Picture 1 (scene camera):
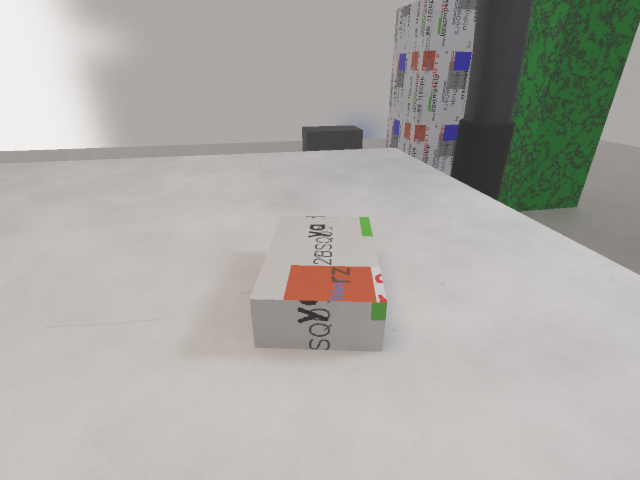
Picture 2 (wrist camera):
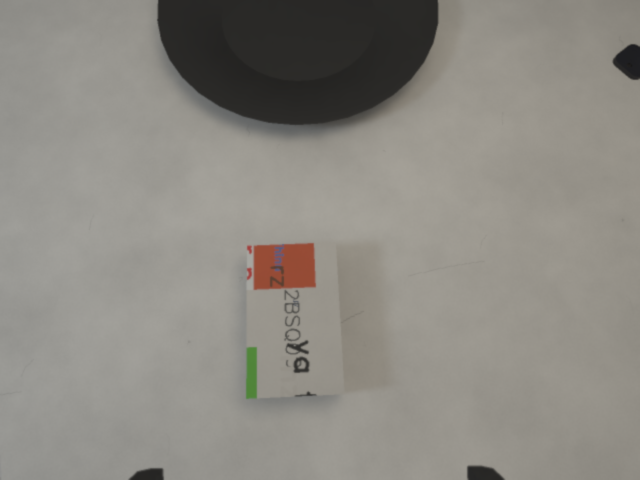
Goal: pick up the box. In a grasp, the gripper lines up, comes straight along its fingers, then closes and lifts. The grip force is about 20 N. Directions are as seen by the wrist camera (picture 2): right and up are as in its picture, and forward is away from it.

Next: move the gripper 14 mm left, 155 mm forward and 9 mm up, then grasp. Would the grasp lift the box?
Yes.
